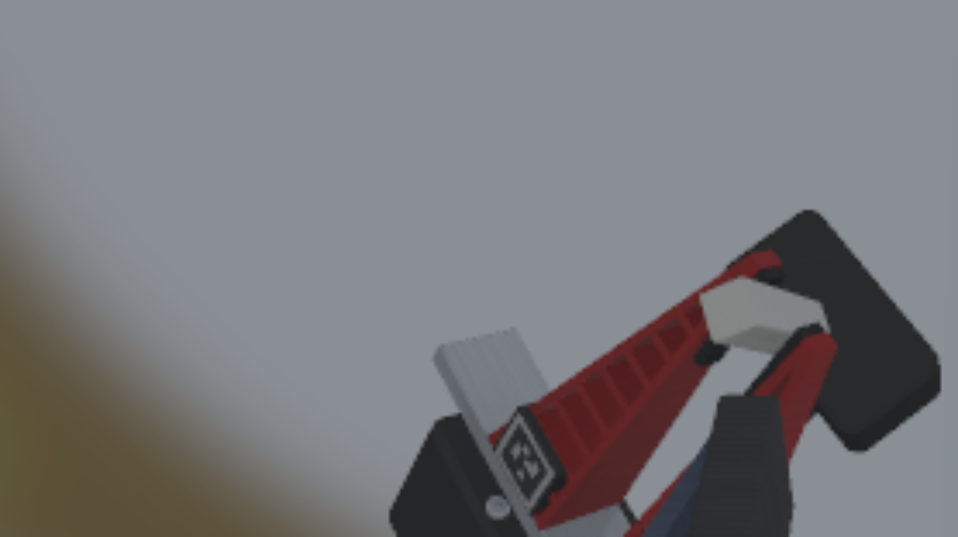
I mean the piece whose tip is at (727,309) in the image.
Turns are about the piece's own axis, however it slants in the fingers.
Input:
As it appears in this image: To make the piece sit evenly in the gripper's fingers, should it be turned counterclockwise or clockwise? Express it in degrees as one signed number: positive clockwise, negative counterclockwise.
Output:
-17.0

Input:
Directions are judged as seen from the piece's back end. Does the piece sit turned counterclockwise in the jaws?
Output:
Yes

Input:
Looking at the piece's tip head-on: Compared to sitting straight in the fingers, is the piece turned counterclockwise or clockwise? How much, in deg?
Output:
17.0° clockwise

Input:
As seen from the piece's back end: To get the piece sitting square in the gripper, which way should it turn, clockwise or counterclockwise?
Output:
Clockwise
